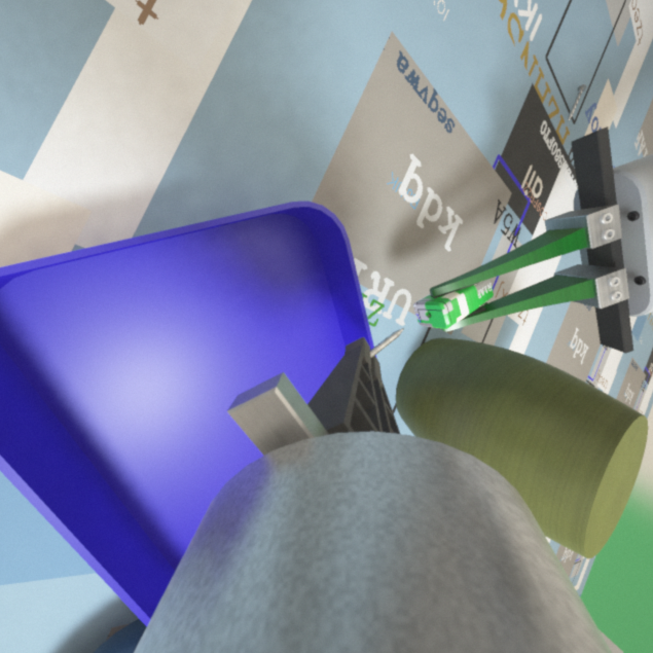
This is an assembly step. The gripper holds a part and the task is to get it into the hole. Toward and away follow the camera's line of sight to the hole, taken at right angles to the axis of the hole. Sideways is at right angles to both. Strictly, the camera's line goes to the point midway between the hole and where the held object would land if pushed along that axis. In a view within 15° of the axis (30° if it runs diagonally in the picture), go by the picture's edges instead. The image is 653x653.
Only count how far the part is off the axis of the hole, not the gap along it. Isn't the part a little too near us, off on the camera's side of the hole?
No

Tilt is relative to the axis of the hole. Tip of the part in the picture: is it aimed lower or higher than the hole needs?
higher

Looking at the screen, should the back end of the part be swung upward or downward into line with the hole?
upward

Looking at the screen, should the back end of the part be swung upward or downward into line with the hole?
upward

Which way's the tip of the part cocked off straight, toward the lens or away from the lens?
Toward

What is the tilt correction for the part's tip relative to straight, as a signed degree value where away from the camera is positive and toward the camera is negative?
+13°

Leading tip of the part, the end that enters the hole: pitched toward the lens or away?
Toward the lens
